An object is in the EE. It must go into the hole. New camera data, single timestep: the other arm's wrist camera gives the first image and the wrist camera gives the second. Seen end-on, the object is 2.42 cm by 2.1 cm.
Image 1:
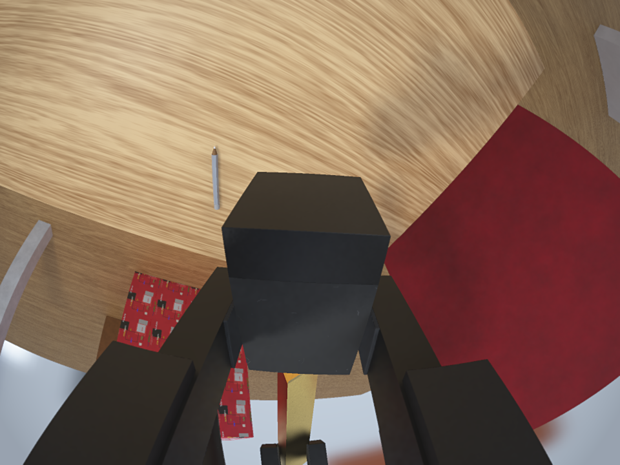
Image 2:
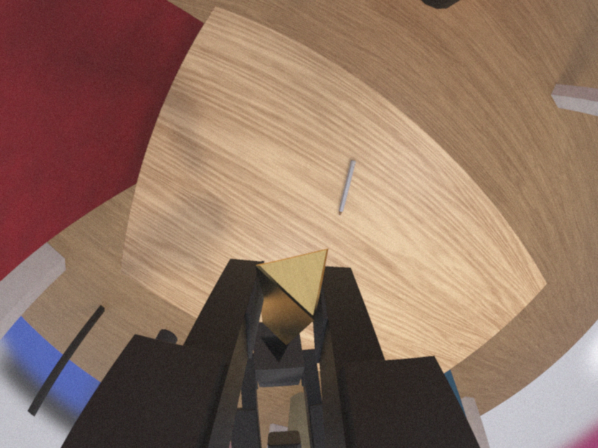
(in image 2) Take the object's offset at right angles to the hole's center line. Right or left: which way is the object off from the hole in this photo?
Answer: It's off to the right.
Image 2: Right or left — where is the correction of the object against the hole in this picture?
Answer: Left
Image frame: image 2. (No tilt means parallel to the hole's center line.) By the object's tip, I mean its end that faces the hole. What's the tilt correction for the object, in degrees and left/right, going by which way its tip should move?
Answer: 2° right
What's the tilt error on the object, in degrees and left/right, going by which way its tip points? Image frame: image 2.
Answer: 2° left
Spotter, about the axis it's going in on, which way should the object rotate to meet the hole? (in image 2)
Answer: Clockwise
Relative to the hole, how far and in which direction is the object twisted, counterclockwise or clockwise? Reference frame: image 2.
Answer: It's twisted 12° counterclockwise.
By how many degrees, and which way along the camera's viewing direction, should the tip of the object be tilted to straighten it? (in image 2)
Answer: 19° toward the camera
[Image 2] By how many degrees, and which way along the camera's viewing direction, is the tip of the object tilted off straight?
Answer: 19° away from the camera
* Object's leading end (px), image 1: [294, 366]
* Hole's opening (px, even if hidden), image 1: [301, 330]
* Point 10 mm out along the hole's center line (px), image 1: [300, 343]
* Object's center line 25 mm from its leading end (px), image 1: [293, 397]
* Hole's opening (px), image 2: [277, 344]
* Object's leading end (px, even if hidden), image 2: [280, 327]
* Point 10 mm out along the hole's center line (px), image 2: [277, 339]
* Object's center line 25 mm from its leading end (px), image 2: [282, 322]
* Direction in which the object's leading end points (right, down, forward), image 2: [-0.11, 0.49, 0.86]
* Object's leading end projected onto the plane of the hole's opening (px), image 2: [280, 344]
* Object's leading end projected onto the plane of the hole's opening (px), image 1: [295, 330]
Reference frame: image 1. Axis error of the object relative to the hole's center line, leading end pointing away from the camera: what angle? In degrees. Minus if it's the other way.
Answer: 19
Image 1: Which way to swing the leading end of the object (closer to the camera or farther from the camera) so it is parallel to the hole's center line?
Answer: Closer
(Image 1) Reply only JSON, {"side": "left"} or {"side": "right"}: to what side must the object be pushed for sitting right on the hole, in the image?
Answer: {"side": "right"}
